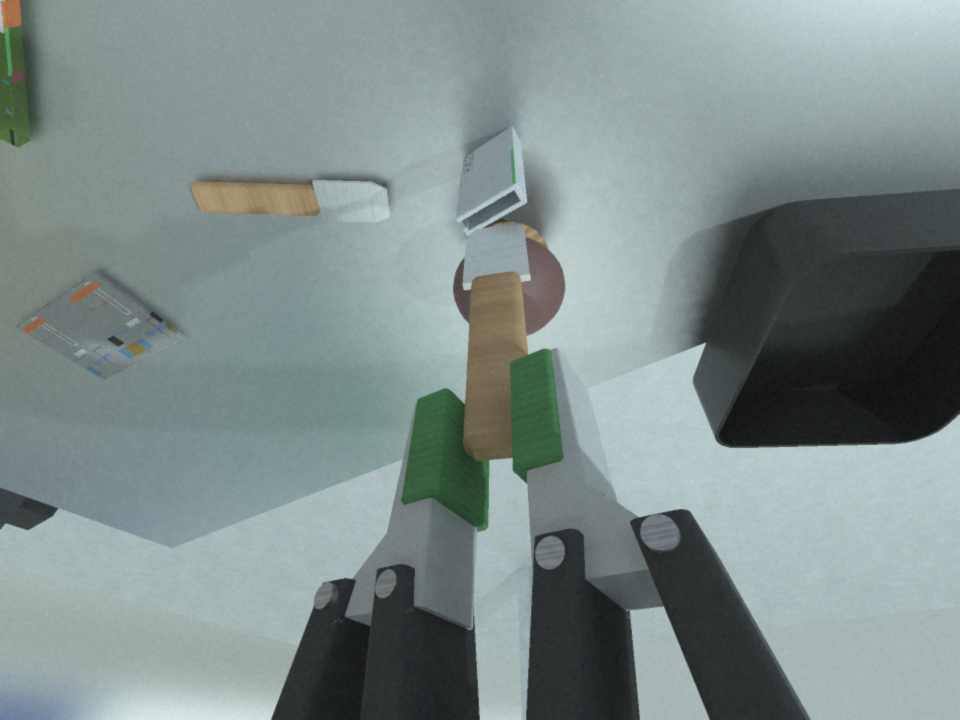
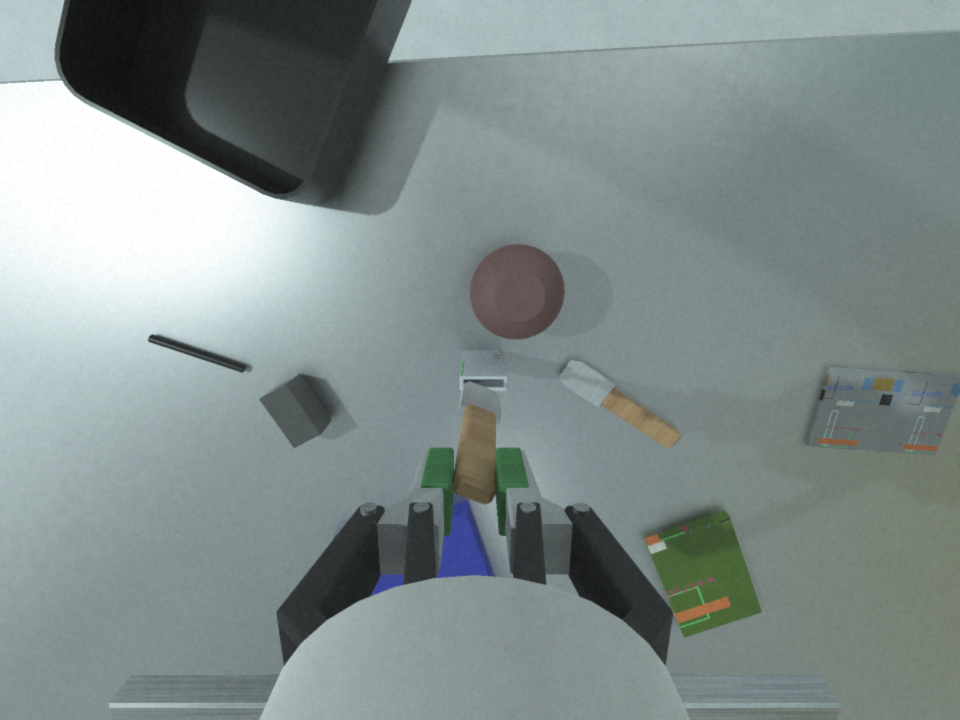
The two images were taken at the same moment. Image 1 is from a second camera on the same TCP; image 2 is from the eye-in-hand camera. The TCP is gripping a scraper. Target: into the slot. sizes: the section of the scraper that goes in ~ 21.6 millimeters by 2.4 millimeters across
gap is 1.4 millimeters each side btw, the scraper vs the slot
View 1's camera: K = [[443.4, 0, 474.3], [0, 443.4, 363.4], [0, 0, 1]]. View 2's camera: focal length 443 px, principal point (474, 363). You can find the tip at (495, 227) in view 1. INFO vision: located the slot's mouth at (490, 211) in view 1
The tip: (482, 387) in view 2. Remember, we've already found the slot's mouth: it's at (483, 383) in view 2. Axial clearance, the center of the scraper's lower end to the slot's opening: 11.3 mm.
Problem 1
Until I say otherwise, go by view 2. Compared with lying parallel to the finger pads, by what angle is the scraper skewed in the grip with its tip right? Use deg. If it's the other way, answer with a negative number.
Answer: +3
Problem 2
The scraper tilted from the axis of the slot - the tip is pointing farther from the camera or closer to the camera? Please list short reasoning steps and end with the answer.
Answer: Tip at (482, 387)
50 mm back along its center line: (478, 425)
If it were straight, that would be at (482, 421)
The difference has a component of 3.5 px farther from the camera
At about 2.0 px/mm, that's 3.5 / 2.0 = 1.8 mm
Its tail end leans asin(1.8 / 50) = 2° that way, so its tip points closer to the camera
Final answer: closer
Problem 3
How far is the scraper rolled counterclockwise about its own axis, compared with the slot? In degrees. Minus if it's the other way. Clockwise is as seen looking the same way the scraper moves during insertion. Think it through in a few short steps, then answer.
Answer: Across its tip, its midline runs from (469, 382) to (494, 391)
Matched to the slot, that would run from (468, 386) to (495, 387)
So it's rolled about 22° clockwise
Final answer: -22
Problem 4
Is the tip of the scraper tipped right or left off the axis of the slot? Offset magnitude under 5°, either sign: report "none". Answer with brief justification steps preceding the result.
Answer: Tip at (482, 387)
50 mm back along its center line: (478, 425)
If it were straight, that would be at (482, 421)
The difference has a component of 4.1 px left
At about 2.16 px/mm, that's 4.1 / 2.16 = 1.9 mm
Its tail end leans asin(1.9 / 50) = 2° that way, so its tip points right
Final answer: none
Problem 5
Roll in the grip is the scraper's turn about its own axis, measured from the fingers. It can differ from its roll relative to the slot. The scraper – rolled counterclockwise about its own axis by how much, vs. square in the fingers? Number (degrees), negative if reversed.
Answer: -22
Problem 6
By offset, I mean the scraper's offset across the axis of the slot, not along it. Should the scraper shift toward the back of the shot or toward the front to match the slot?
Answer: Toward the back
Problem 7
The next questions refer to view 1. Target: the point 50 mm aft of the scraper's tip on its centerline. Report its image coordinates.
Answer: (496, 304)
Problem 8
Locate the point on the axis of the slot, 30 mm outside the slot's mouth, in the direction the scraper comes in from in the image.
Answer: (489, 252)
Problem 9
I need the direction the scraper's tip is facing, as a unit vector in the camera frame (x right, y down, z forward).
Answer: [0.02, -0.68, 0.73]
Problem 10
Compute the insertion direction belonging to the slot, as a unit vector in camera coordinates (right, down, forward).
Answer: [0.03, -0.72, 0.69]
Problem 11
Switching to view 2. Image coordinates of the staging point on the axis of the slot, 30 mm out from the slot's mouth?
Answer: (484, 401)
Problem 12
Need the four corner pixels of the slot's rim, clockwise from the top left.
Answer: (463, 379), (504, 379), (504, 387), (463, 387)
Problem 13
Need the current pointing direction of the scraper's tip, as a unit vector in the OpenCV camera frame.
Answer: [0.04, -0.31, 0.95]
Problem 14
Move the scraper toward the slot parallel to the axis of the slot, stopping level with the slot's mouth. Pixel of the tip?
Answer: (481, 380)
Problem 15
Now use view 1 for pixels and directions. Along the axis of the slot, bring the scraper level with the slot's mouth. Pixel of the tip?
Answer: (495, 213)
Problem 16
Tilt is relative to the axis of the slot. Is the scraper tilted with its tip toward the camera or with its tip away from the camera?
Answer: It's tilted 3° with its tip away from the camera.
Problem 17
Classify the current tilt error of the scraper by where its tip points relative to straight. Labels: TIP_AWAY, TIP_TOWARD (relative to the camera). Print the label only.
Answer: TIP_AWAY
